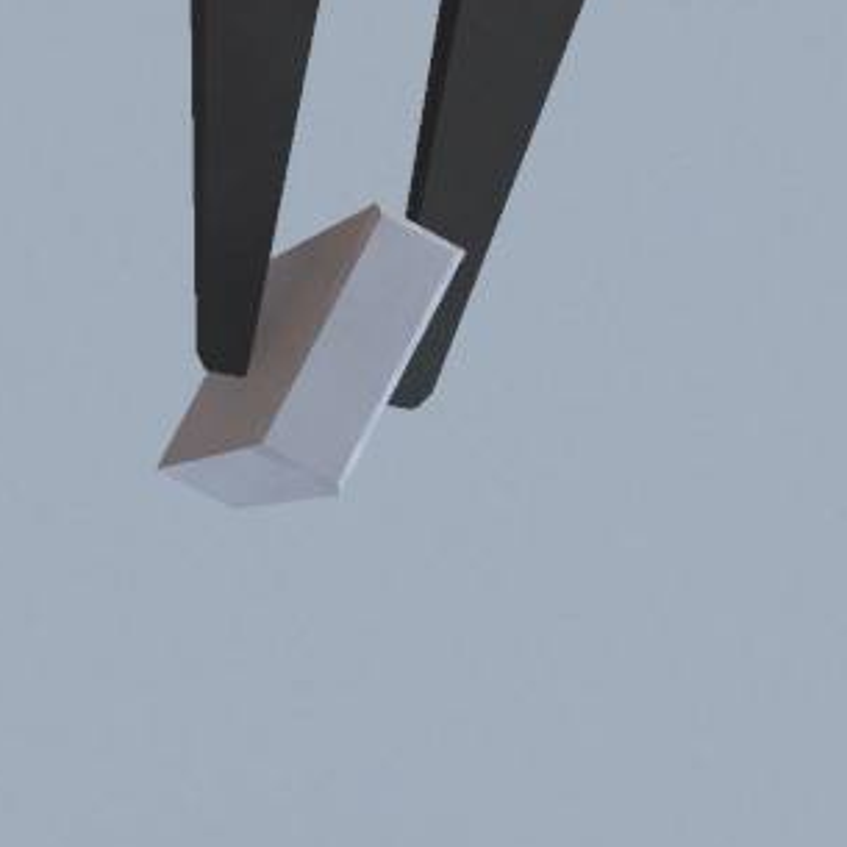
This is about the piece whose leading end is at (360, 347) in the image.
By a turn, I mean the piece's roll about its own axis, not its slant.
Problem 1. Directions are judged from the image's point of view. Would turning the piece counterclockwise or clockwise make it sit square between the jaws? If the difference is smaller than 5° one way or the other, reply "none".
Counterclockwise

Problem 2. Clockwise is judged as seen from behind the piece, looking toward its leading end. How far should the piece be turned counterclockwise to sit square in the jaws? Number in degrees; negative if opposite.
-17

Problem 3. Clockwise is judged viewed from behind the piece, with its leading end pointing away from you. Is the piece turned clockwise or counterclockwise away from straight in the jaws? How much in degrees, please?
Counterclockwise, 17°
